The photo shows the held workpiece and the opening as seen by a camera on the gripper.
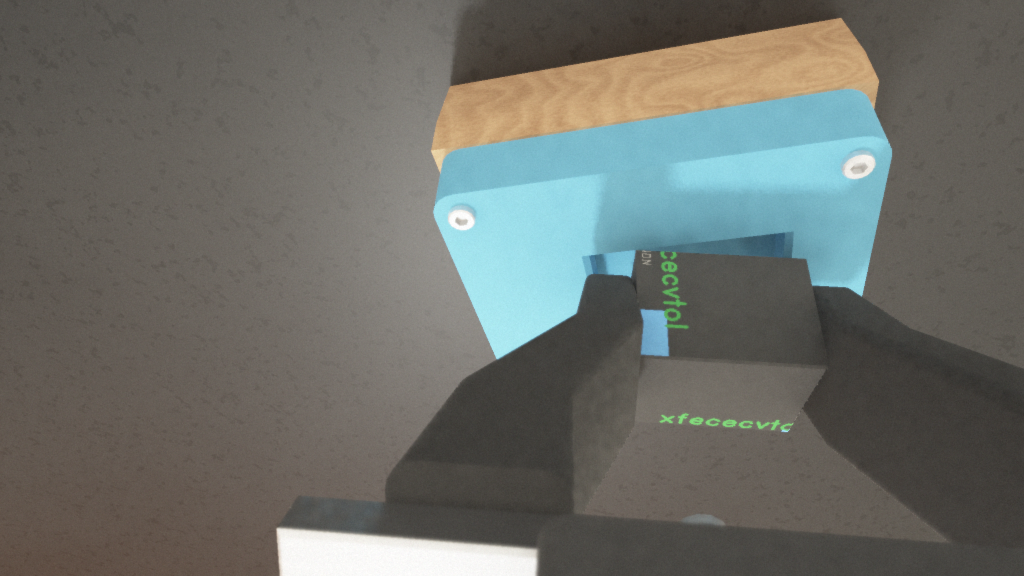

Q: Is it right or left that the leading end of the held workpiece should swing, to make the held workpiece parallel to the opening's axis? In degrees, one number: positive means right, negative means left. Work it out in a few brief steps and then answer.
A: Leading end at (707, 291)
20 mm back along its center line: (716, 376)
If it were straight, that would be at (720, 374)
The difference has a component of 4.8 px left
At about 5.56 px/mm, that's 4.8 / 5.56 = 0.9 mm
Its tail end leans asin(0.9 / 20) = 3° that way, so its leading end points right
Answer: -3

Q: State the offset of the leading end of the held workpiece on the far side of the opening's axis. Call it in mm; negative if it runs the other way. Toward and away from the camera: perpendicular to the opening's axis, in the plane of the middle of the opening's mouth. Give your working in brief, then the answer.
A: Leading end at (707, 291), opening at (688, 296)
Gap along the axis ≈ 3.2 mm
Pushed straight in, it lands at (705, 279)
Its miss has a component of 14.8 px to the near side
Scale that way ≈ 3.01 px/mm
Offset = 14.8 / 3.01 = 4.9 mm
Answer: -4.9

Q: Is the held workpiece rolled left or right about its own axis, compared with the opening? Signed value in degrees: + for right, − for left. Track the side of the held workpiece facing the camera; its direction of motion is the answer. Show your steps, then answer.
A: Across its leading end, its midline runs from (631, 287) to (785, 295)
Matched to the opening, that would run from (631, 296) to (788, 285)
So it's rolled about 12° right
Answer: 12

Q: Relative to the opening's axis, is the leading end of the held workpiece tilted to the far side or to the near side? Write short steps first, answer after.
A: Leading end at (707, 291)
20 mm back along its center line: (716, 376)
If it were straight, that would be at (720, 374)
The difference has a component of 1.7 px to the far side
At about 2.91 px/mm, that's 1.7 / 2.91 = 0.6 mm
Its tail end leans asin(0.6 / 20) = 2° that way, so its leading end points to the near side
Answer: near side

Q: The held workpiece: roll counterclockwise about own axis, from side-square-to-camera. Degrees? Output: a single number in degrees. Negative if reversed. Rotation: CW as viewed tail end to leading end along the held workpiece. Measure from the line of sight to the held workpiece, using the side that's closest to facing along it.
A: -14
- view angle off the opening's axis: 51 degrees
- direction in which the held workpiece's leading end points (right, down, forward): [0.09, -0.79, 0.61]
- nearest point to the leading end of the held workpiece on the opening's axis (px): (690, 308)
